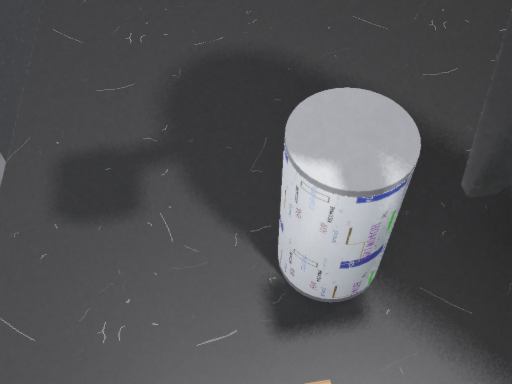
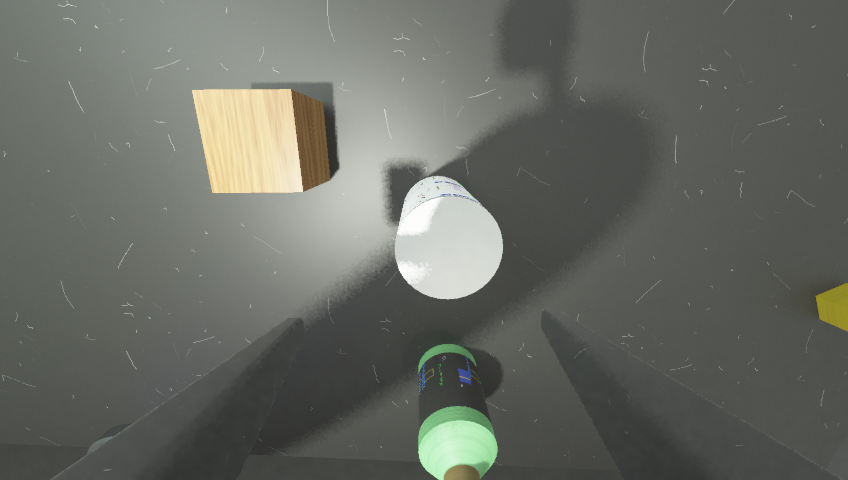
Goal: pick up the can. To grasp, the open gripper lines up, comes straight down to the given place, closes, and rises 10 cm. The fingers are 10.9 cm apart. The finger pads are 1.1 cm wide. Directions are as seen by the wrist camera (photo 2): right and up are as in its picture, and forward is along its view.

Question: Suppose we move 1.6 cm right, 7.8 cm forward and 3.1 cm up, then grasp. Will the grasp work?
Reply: Yes

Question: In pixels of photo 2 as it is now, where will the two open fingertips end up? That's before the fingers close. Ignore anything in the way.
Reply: (368, 251) and (523, 247)

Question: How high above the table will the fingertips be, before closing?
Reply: 9.4 cm

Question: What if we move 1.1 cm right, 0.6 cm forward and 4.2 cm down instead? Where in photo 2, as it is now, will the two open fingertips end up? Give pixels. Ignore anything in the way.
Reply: (331, 411) and (559, 403)

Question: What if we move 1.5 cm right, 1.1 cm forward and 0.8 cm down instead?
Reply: (341, 337) and (563, 329)

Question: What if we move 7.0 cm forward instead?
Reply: (342, 298) and (503, 293)

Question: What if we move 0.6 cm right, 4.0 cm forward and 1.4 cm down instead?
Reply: (340, 332) and (527, 326)

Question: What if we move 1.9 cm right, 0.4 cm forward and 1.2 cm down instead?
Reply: (347, 351) and (578, 343)

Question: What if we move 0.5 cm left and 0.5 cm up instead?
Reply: (292, 315) and (530, 307)

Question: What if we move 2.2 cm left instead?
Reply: (254, 326) and (492, 318)

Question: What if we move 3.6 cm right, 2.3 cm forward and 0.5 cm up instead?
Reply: (388, 304) and (593, 298)
